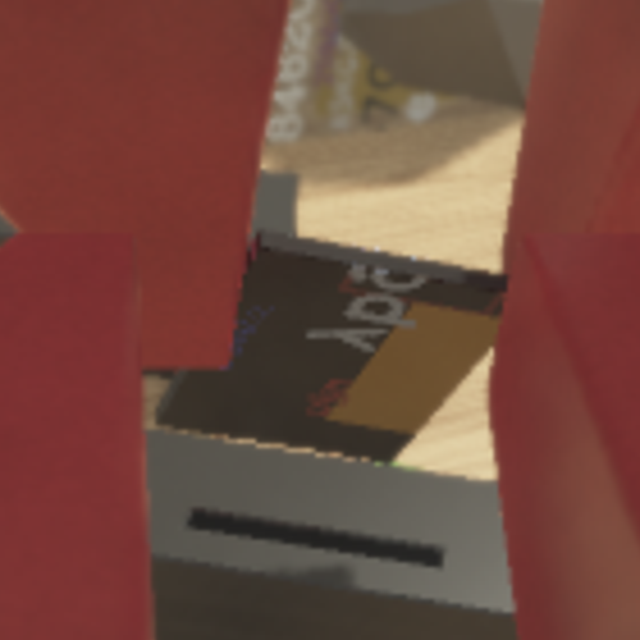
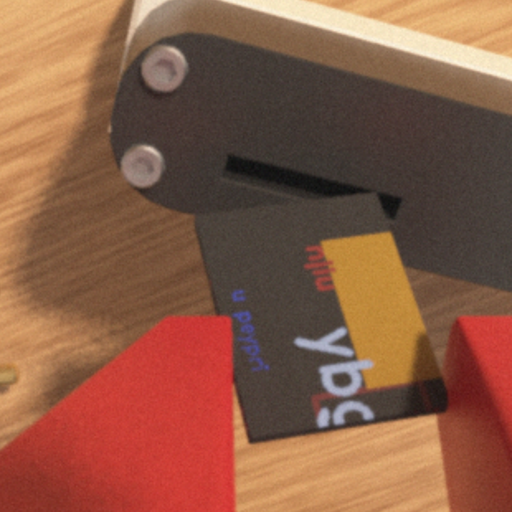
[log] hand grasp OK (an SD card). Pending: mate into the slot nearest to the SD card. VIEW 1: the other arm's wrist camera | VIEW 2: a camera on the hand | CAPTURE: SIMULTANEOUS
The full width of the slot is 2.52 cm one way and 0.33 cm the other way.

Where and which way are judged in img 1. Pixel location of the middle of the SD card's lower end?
(274, 436)
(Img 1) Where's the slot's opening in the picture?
(313, 536)
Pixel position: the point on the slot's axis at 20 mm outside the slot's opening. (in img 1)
(334, 360)
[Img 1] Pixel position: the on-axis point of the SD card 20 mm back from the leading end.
(347, 335)
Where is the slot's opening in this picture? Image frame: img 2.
(313, 189)
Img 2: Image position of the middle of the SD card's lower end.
(285, 207)
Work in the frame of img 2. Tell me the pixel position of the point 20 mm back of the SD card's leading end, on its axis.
(324, 337)
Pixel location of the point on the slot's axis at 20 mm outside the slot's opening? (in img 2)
(329, 242)
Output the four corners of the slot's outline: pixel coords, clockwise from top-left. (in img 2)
(228, 155), (402, 200), (394, 222), (222, 178)
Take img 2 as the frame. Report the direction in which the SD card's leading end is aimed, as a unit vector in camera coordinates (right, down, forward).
[-0.21, -0.87, 0.45]
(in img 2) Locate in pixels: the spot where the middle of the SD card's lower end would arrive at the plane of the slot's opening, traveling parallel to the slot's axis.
(279, 181)
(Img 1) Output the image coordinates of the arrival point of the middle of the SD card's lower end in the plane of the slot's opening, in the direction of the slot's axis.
(264, 529)
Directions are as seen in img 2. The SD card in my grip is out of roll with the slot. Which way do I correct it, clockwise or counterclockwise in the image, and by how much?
Clockwise, by 15°.
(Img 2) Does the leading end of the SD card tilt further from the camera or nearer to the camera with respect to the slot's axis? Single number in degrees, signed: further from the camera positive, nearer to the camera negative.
-33
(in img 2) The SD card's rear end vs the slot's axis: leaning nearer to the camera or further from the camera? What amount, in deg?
33° further
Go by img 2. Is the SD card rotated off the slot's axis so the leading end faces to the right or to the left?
left
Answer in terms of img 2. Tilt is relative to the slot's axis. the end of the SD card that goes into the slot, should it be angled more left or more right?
right
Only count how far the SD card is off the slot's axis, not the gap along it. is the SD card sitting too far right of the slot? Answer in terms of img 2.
no
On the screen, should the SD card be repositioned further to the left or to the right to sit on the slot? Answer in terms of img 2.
It should be repositioned further to the right.
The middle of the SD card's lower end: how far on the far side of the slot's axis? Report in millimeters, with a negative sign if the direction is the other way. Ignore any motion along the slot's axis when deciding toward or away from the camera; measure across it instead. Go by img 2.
-3
